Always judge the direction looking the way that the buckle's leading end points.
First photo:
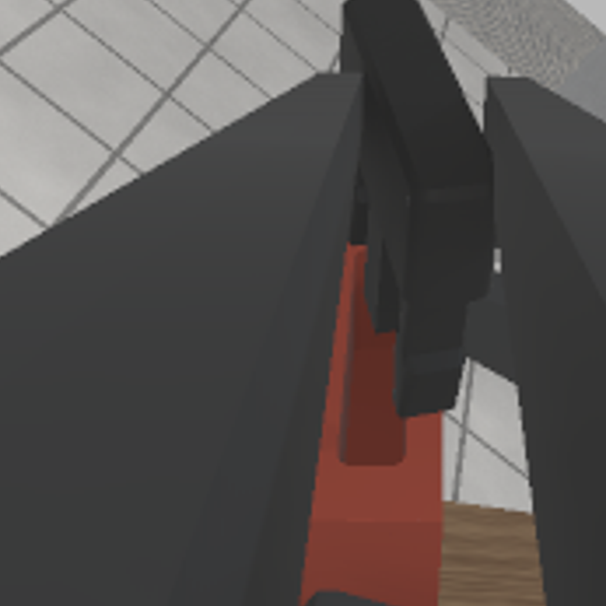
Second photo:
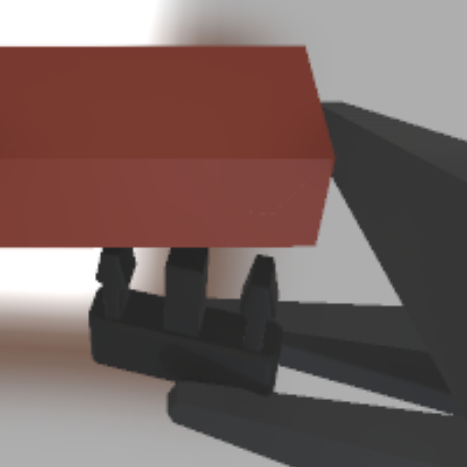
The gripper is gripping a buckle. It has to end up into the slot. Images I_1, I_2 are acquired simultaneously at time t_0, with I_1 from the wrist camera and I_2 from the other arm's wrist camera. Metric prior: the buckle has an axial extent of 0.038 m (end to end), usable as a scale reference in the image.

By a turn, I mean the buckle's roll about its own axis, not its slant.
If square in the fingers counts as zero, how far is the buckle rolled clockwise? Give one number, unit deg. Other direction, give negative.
-15.2
